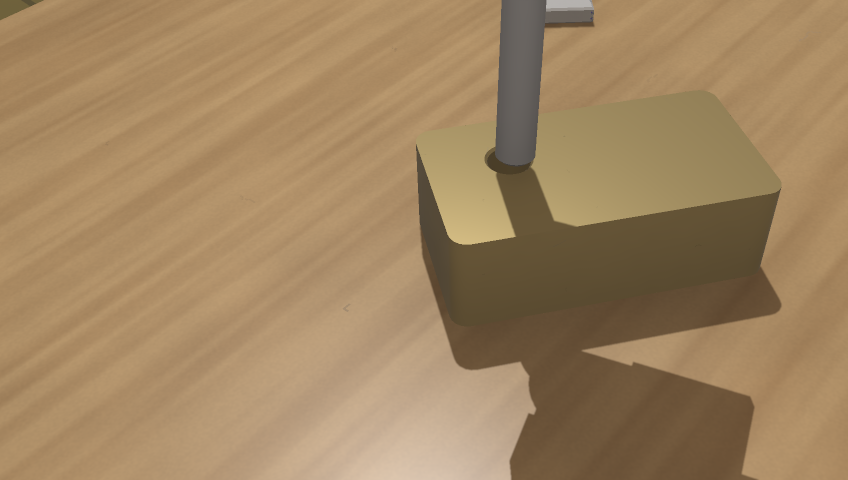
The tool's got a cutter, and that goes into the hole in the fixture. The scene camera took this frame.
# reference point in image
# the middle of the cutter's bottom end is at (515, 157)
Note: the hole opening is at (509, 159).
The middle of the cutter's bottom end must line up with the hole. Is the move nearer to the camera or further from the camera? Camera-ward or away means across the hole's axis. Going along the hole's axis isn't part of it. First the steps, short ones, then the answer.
Lower end at (515, 157), hole at (509, 159)
Gap along the axis ≈ 3.1 mm
Pushed straight in, it lands at (514, 169)
Its miss has a component of 10.6 px nearer to the camera
Scale that way ≈ 3.09 px/mm
Offset = 10.6 / 3.09 = 3.4 mm
Answer: further
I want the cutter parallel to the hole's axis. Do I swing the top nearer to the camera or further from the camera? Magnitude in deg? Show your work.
If it were straight, the cutter would be seen about 52° from end-on
It's seen about 57° from end-on
Its top leans 57 - 52 = 5° further from the camera, so its lower end points nearer to the camera
Answer: nearer, 5 degrees
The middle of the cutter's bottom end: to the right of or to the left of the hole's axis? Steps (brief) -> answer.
Lower end at (515, 157), hole at (509, 159)
Gap along the axis ≈ 3.1 mm
Pushed straight in, it lands at (514, 169)
Its miss has a component of 5.9 px to the right
Scale that way ≈ 5.02 px/mm
Offset = 5.9 / 5.02 = 1.2 mm
Answer: right
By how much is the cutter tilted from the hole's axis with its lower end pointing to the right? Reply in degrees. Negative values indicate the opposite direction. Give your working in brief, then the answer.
Lower end at (515, 157)
30 mm back along its center line: (523, 15)
If it were straight, that would be at (519, 22)
The difference has a component of 3.0 px to the right
At about 5.67 px/mm, that's 3.0 / 5.67 = 0.5 mm
Its top leans asin(0.5 / 30) = 1° that way, so its lower end points to the left
Answer: -1
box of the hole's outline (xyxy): [487, 146, 530, 172]
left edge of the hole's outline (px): (487, 158)
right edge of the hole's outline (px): (530, 159)
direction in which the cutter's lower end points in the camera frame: [0.00, 0.79, 0.61]
